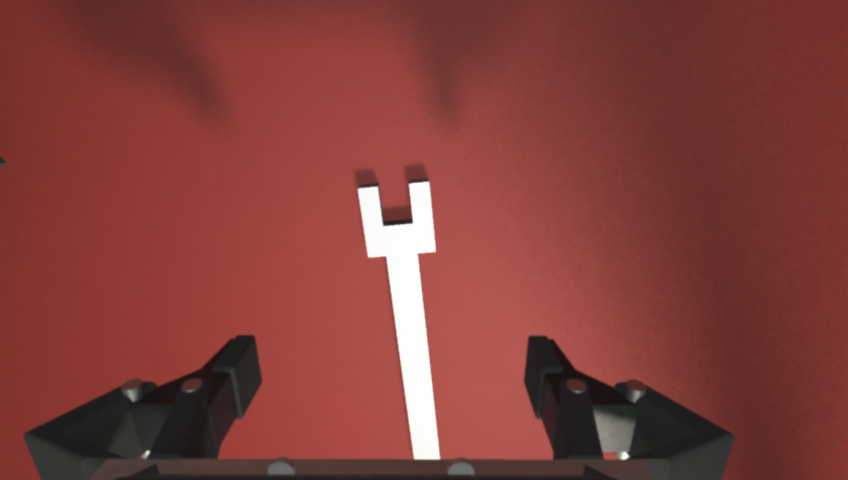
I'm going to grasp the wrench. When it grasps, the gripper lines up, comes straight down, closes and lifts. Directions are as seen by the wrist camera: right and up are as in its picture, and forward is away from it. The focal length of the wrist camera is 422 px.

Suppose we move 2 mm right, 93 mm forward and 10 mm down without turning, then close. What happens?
It's held firmly, and lifts cleanly.

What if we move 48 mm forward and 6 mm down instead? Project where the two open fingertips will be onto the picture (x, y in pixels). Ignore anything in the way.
(303, 342) and (498, 342)

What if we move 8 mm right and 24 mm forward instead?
(305, 341) and (531, 341)
